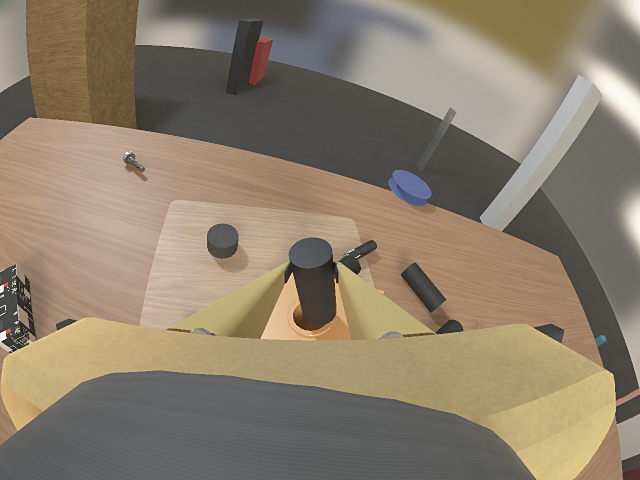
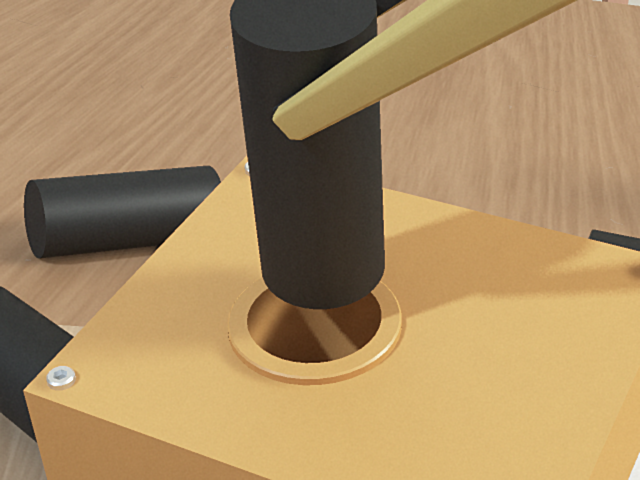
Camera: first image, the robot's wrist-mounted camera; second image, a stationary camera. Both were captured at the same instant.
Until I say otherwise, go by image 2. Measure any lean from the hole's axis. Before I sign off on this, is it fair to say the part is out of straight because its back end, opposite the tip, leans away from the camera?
No
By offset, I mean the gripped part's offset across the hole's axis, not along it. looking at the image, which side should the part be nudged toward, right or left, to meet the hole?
left
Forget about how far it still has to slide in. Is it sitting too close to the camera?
No
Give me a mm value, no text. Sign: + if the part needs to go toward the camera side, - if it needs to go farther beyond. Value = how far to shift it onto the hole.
6.5
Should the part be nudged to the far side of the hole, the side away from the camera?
No
